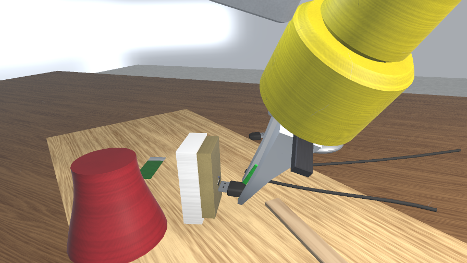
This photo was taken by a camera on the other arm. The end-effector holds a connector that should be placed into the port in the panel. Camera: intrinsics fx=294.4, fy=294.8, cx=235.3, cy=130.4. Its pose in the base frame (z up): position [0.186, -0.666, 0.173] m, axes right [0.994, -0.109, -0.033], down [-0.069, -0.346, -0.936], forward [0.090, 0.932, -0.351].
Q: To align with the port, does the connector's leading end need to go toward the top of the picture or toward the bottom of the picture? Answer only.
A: Up
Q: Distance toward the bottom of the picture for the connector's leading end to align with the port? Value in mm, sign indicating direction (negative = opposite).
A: -4.7
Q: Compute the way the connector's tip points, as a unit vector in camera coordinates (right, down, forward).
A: [-0.98, -0.11, 0.15]
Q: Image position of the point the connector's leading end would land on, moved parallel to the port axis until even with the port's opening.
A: [218, 186]
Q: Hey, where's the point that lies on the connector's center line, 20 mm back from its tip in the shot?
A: [240, 189]
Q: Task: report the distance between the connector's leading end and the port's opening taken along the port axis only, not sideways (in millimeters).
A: 0.8 mm
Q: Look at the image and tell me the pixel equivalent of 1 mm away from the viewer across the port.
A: 0.2
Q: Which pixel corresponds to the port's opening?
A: [219, 181]
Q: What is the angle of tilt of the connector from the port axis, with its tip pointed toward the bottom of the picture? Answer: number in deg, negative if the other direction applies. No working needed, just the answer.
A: -5.9
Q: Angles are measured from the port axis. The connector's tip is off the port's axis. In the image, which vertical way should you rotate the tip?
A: Down
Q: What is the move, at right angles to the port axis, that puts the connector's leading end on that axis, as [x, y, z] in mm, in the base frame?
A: [0.4, 1.7, 4.5]
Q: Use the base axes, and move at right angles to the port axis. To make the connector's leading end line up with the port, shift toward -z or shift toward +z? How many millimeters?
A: +z, 4.5 mm
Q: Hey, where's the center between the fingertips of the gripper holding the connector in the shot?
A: [241, 192]
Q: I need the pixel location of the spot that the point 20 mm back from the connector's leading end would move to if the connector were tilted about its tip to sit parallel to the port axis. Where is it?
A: [240, 187]
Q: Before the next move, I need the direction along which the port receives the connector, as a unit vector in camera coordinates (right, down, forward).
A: [-0.99, -0.01, 0.12]
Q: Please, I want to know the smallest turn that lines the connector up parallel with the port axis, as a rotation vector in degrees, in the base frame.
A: [-1, -4, 4]
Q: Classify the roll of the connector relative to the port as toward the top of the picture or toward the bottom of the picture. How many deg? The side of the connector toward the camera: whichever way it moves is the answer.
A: Can't tell exactly from this view: somewhere between 16.0° up and 16.0° down. A closer look or another angle would help.
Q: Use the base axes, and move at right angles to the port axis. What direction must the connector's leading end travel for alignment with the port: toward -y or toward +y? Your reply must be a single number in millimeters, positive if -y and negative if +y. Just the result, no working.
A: -1.7
